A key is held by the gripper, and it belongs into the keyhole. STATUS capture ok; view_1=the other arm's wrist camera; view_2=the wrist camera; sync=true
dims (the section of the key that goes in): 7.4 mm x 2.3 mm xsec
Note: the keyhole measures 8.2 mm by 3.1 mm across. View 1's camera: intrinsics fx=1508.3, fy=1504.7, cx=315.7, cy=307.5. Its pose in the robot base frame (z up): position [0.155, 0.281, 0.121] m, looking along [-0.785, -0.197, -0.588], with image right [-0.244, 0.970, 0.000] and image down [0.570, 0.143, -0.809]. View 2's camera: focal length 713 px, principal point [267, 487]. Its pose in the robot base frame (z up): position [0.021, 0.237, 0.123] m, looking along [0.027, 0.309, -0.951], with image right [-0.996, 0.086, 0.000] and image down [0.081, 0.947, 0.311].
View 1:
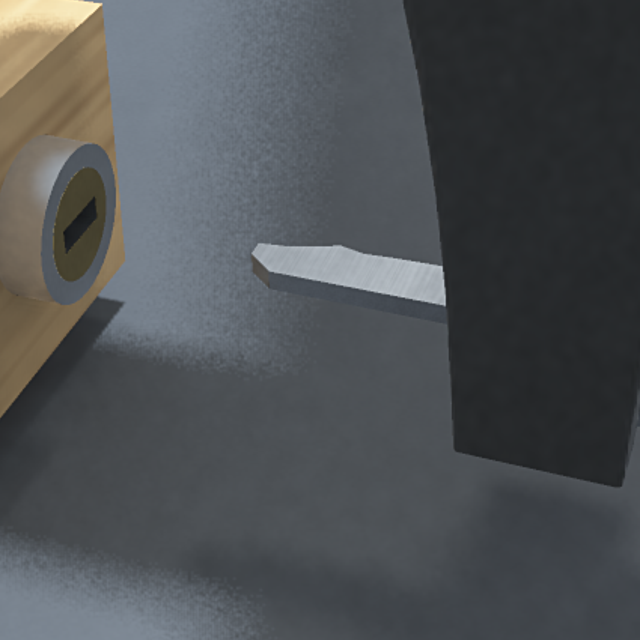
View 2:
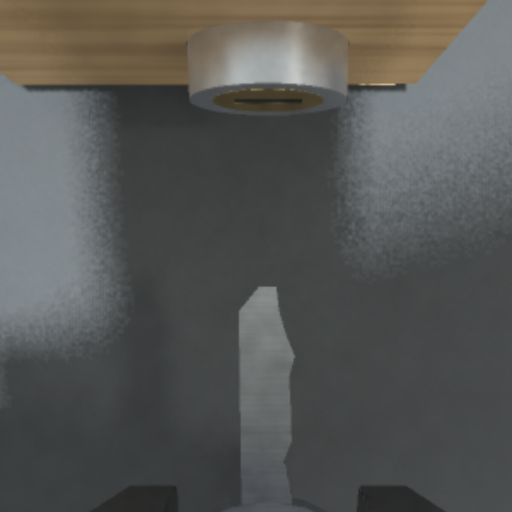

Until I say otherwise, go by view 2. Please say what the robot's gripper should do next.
It's lined up and straight, so slide it straight in.
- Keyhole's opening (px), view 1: [80, 224]
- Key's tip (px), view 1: [255, 257]
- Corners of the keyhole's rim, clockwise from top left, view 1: [94, 195], [96, 217], [65, 254], [62, 231]
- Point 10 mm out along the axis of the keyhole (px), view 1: [160, 240]
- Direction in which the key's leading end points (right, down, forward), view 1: [-0.95, -0.19, 0.26]
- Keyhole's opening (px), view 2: [267, 100]
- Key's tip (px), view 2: [267, 286]
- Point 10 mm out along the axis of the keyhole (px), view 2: [267, 190]
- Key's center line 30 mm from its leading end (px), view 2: [267, 505]
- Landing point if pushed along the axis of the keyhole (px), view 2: [267, 100]
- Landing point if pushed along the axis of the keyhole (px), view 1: [79, 222]
